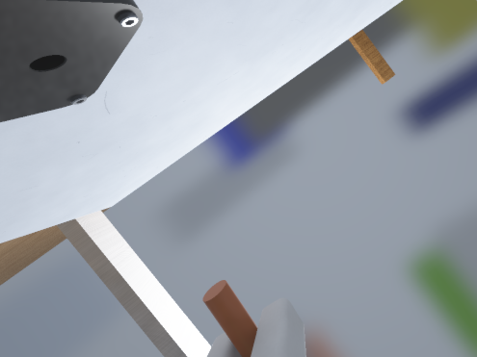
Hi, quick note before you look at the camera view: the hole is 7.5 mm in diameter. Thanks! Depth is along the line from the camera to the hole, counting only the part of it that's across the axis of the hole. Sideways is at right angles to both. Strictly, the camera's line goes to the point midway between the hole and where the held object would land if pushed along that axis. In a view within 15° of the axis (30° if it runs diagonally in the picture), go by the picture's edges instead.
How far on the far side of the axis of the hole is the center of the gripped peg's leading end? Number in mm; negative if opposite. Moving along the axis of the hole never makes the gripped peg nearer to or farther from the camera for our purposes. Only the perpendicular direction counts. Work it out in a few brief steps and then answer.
Tip at (214, 290), hole at (48, 63)
Gap along the axis ≈ 73.2 mm
Pushed straight in, it lands at (41, 46)
Its miss has a component of 19.4 px nearer to the camera
Scale that way ≈ 2.22 px/mm
Offset = 19.4 / 2.22 = 8.7 mm
Answer: -8.7
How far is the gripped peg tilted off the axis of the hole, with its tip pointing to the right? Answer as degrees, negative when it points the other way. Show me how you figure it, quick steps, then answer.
Tip at (214, 290)
10 mm back along its center line: (235, 320)
If it were straight, that would be at (235, 319)
The difference has a component of 0.6 px to the left
At about 4.47 px/mm, that's 0.6 / 4.47 = 0.1 mm
Its rear end leans asin(0.1 / 10) = 1° that way, so its tip points to the right
Answer: 1
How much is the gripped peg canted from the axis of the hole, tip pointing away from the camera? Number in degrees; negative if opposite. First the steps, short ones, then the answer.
If it were straight, the gripped peg would be seen about 110° from end-on
It's seen about 111° from end-on
Its rear end leans 111 - 110 = 1° further from the camera, so its tip points nearer to the camera
Answer: -1
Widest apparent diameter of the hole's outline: 36 px
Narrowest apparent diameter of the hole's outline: 14 px
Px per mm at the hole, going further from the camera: 2.0
